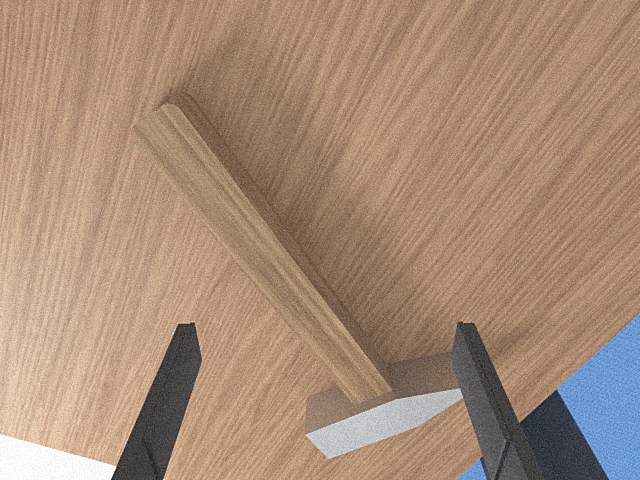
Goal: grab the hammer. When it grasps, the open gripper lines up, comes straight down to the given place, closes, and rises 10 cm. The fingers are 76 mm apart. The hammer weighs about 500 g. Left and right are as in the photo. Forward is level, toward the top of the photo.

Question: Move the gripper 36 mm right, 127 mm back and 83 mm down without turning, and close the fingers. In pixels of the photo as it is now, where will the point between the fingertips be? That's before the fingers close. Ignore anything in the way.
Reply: (383, 402)

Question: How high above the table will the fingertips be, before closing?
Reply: 8 mm

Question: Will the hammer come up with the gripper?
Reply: No.
